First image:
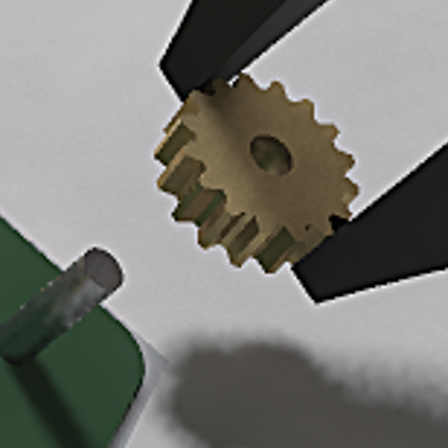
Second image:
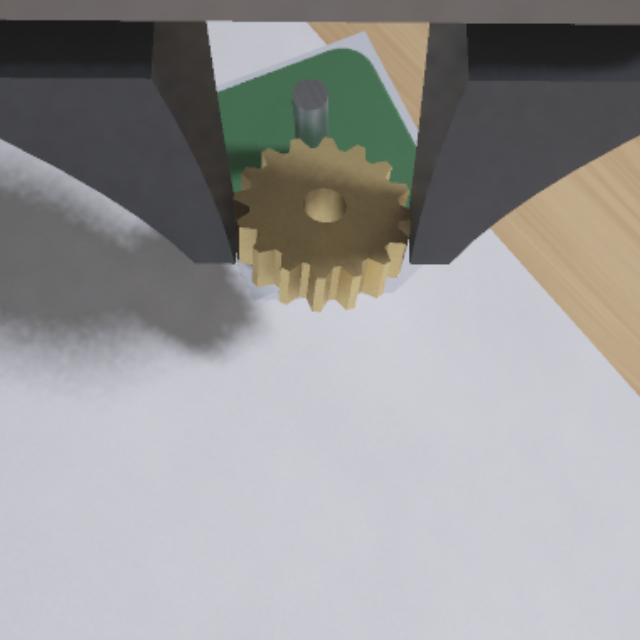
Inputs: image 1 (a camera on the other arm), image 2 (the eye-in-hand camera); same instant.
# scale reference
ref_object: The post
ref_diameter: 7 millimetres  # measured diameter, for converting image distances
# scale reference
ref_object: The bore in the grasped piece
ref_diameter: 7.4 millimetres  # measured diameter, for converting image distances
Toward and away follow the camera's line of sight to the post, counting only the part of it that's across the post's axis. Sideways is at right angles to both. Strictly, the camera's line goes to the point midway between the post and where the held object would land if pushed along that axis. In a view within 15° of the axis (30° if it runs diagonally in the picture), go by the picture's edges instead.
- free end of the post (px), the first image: [103, 269]
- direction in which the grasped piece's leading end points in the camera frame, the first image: [-0.44, 0.51, 0.74]

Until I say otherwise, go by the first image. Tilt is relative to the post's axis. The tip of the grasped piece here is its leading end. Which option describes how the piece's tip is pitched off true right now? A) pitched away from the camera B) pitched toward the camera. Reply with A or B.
A

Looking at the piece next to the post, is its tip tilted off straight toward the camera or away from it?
Its tip is tilted off away from the camera.

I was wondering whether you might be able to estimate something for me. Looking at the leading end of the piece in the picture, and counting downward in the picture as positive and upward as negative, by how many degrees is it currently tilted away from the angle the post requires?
+8°

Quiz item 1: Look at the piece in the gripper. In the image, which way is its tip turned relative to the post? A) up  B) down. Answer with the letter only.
B
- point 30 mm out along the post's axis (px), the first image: [238, 156]
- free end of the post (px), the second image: [310, 94]
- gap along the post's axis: 4 mm
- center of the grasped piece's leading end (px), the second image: [320, 240]
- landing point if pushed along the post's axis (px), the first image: [225, 203]
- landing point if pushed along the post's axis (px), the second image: [320, 252]

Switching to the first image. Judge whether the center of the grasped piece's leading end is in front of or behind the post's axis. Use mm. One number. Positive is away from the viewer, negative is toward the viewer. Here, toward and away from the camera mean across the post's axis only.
33

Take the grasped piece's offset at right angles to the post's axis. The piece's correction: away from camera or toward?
Toward the camera.
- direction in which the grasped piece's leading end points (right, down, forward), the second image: [-0.12, 0.43, 0.89]
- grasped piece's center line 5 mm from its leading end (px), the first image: [258, 170]
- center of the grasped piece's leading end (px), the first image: [243, 188]

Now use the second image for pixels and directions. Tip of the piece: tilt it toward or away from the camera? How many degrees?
Away, 11°

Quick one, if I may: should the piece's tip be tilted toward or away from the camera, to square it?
Away

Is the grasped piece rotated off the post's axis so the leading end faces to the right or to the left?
left

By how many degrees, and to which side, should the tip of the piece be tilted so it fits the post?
6° to the right
